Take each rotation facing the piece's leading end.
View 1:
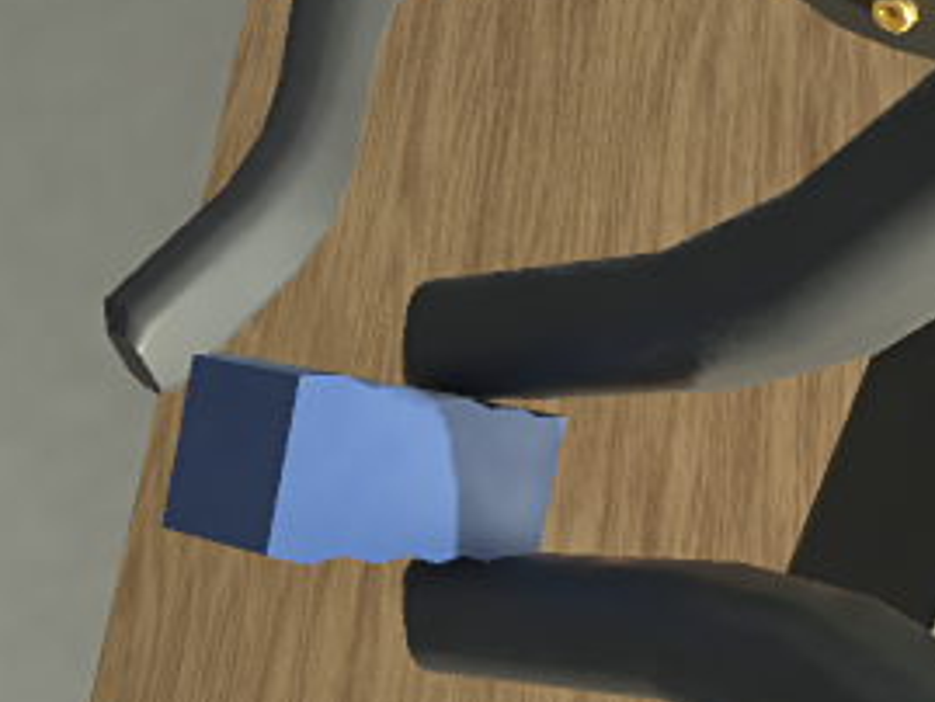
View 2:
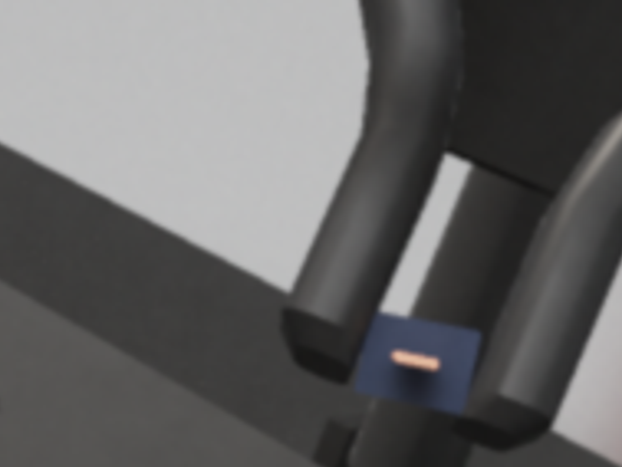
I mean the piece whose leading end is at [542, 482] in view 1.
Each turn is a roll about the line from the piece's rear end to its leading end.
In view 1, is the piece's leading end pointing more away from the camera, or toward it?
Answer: away
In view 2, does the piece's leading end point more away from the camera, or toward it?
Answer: toward
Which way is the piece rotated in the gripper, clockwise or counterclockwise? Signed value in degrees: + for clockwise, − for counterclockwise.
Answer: -11
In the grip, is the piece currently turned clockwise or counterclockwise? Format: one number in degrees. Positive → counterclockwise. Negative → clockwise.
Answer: 11
